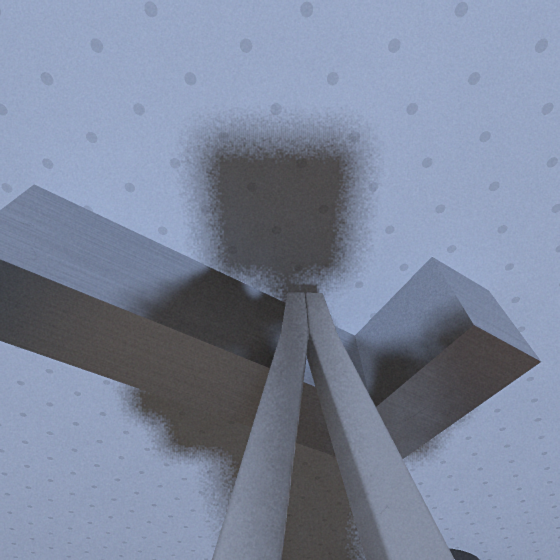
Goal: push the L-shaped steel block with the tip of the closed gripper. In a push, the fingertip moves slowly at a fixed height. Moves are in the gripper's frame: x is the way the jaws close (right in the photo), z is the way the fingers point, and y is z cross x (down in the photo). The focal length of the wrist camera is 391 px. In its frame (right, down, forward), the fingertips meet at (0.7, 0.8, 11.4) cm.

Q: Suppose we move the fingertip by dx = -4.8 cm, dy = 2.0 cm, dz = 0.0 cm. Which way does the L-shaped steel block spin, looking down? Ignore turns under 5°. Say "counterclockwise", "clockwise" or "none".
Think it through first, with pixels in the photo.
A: The push goes from (304, 306) to (150, 352).
In the photo, it goes mostly left.
The center of mass is at (275, 346).
The push's line passes above the center of mass.
Pushing left, above the center of mass, turns it counterclockwise.
Answer: counterclockwise
